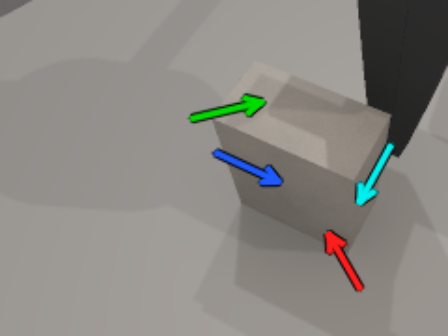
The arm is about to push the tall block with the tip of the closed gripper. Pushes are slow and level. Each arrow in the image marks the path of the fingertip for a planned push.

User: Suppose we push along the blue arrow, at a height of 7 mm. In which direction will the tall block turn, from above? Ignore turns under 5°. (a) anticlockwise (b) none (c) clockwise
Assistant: b
